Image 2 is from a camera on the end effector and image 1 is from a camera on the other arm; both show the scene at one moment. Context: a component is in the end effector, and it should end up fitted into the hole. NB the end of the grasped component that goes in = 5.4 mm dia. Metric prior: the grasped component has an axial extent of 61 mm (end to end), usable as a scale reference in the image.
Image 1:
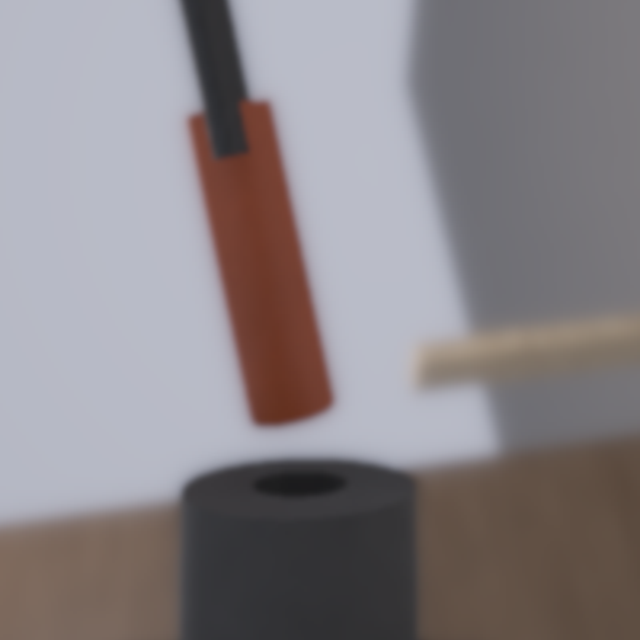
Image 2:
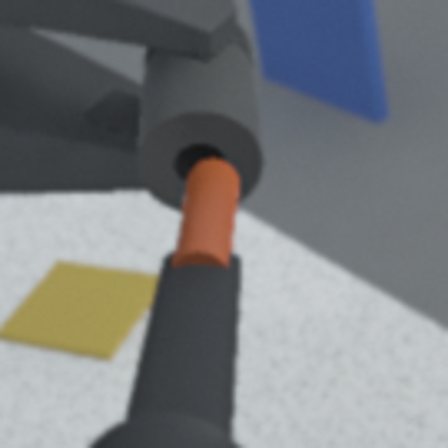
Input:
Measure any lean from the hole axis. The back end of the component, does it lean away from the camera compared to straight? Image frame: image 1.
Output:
No

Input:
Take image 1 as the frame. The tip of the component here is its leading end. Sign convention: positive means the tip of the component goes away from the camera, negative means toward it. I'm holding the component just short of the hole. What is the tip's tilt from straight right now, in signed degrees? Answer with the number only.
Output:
3

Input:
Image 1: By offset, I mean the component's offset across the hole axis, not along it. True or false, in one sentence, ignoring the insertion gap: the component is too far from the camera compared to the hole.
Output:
True, it is too far from the camera.

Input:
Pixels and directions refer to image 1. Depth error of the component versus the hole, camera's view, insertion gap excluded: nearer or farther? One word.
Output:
farther

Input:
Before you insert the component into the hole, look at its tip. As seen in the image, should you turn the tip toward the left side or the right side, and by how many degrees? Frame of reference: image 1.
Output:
The left side, 12 degrees
